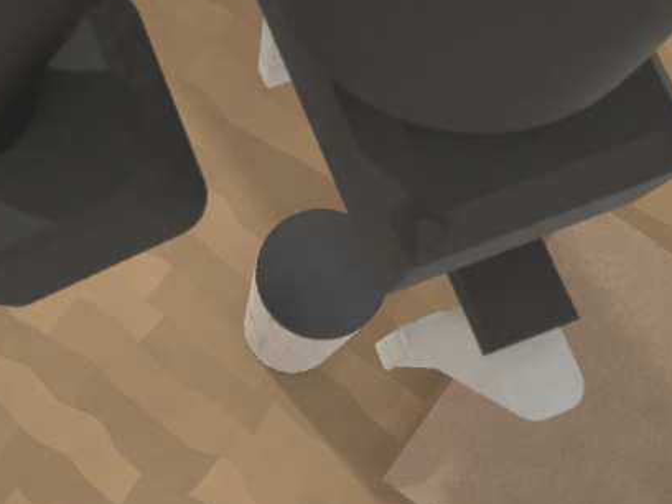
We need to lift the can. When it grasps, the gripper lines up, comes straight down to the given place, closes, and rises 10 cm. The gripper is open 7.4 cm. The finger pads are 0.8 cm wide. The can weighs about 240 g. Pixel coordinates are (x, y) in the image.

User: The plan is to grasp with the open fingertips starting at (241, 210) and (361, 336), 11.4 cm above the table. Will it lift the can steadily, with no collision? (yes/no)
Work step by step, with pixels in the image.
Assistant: Way in: clear.
The fingers overlap it by 2.0 cm from their tips.
Width at the pads: 5.4 cm
Once gripped, the pads press on it head-on.
Weight: about 240 g
Center of mass: (303, 304), 0.3 cm horizontally from the middle of where it's gripped
The pads can hold that.
Answer: yes
